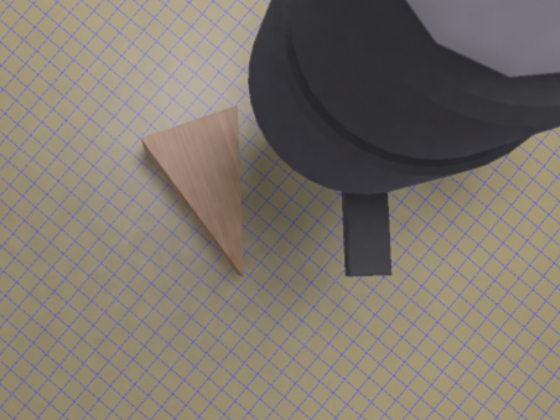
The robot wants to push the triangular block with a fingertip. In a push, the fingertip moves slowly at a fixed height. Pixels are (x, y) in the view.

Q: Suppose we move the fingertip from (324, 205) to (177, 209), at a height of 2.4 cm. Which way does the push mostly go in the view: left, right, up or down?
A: left

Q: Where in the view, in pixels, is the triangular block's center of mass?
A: (205, 176)

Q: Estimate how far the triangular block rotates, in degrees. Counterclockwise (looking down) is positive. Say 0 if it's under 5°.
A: -54
